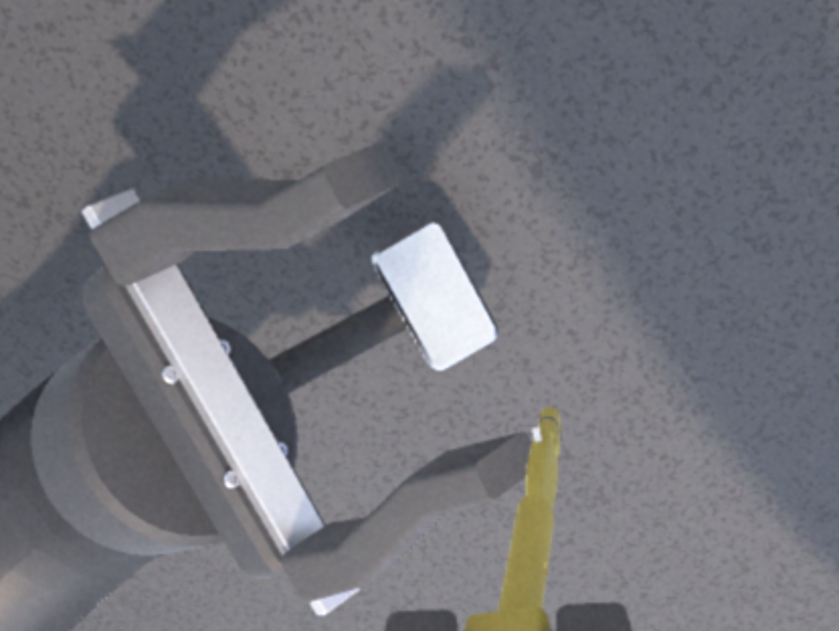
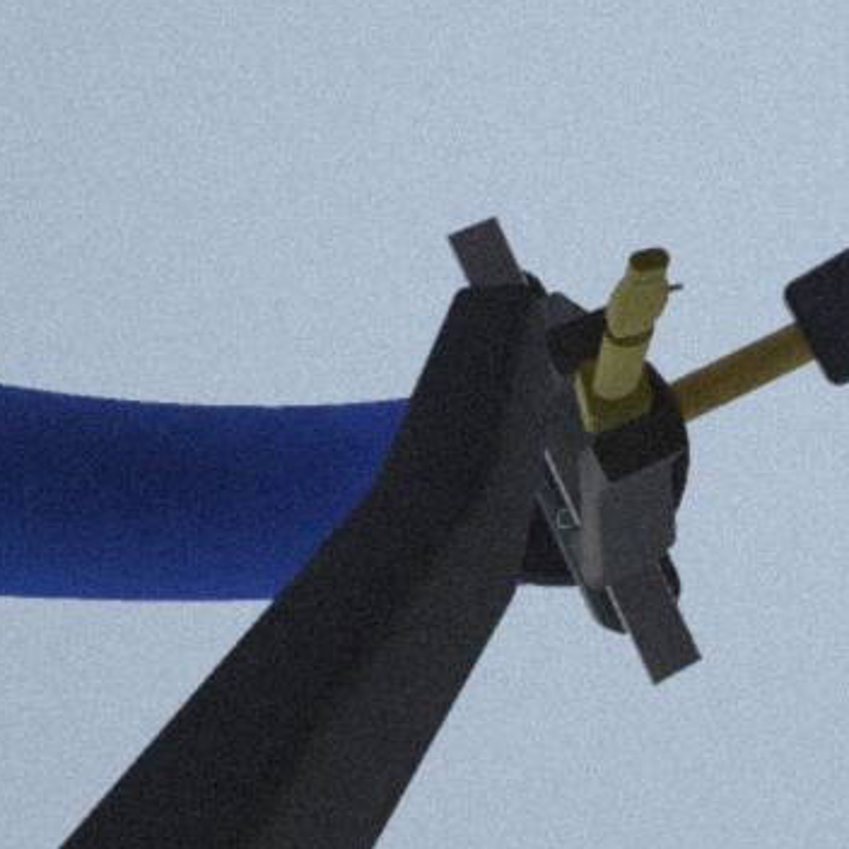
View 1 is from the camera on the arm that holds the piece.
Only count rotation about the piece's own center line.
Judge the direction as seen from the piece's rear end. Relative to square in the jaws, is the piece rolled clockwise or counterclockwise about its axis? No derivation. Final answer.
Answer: Counterclockwise
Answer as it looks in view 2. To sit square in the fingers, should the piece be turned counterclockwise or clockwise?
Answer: Counterclockwise
